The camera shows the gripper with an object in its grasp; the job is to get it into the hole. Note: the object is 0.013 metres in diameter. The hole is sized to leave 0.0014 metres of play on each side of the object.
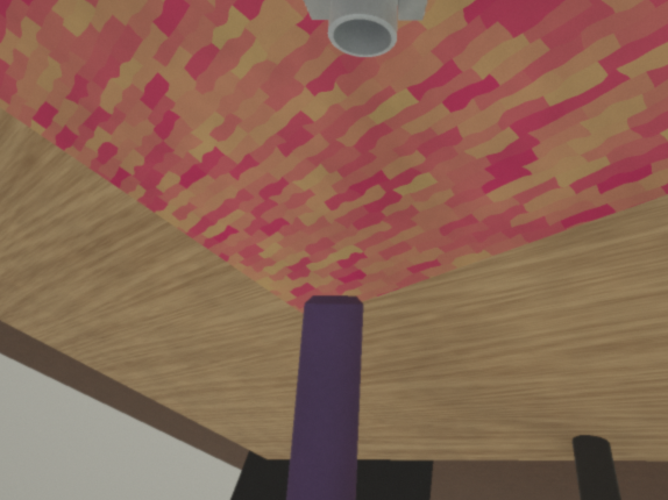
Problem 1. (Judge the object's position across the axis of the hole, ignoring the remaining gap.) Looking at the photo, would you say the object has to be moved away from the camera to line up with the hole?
No
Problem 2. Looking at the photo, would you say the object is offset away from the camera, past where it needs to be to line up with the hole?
Yes
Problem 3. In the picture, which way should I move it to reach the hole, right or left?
right
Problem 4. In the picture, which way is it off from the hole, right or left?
left
